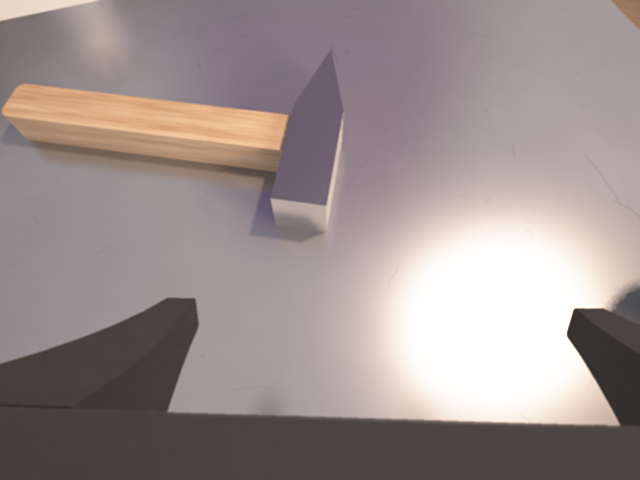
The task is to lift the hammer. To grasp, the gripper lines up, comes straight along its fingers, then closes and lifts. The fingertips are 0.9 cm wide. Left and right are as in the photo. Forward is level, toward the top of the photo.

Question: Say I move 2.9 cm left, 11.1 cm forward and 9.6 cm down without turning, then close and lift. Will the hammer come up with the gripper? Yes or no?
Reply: Yes

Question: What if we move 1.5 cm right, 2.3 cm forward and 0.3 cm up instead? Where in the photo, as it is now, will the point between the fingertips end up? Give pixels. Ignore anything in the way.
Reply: (432, 228)

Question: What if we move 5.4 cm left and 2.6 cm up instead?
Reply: (121, 279)
